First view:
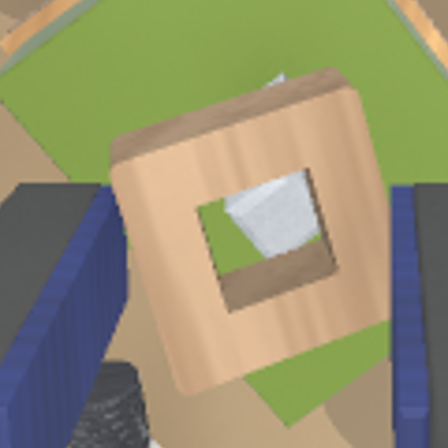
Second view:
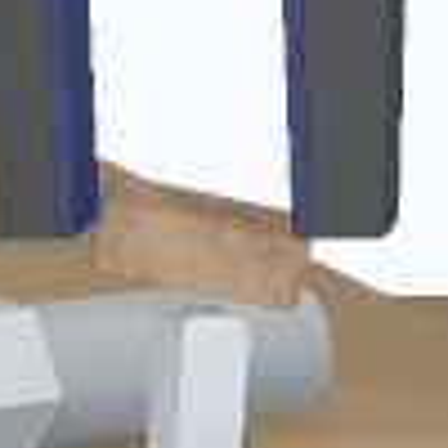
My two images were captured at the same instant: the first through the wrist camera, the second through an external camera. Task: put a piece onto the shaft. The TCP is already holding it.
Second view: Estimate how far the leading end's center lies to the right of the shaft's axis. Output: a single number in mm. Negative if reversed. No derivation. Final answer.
-2
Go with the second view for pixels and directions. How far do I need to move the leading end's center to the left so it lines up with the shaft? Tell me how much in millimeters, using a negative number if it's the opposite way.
-2
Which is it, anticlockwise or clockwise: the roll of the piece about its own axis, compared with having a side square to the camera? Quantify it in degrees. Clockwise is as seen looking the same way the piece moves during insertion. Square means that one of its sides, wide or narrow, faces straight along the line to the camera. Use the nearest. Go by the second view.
Anticlockwise, 4°
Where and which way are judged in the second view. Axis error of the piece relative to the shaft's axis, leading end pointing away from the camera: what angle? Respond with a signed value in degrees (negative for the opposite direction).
-1
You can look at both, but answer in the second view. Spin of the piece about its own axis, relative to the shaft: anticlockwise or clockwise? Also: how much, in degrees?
Clockwise, 22°
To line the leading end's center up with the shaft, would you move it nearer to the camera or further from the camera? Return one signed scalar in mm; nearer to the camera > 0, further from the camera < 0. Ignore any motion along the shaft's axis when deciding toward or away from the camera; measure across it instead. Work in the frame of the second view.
4
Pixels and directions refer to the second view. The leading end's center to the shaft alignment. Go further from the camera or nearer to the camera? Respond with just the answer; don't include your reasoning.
Nearer
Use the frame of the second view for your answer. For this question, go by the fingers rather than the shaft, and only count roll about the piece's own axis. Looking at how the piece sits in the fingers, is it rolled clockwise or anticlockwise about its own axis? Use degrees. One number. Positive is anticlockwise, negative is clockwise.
15
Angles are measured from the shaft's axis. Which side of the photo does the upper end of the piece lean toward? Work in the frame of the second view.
The right.
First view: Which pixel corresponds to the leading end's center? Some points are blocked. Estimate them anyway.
(256, 208)
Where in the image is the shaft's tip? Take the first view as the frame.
(280, 220)
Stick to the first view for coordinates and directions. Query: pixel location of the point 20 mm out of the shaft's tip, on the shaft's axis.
(282, 314)
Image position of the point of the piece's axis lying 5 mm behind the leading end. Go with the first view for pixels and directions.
(263, 225)
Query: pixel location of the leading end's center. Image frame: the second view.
(190, 274)
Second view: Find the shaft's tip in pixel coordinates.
(202, 311)
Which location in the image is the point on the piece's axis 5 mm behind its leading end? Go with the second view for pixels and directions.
(199, 237)
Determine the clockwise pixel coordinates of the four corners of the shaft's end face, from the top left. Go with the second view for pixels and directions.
(168, 306), (216, 305), (237, 315), (189, 316)
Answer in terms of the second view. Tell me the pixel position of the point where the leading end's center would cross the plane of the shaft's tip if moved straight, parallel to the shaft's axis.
(189, 304)
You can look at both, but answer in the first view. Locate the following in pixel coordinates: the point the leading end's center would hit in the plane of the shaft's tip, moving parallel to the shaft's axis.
(257, 193)
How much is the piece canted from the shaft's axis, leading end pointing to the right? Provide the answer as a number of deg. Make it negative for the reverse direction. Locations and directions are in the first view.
-8
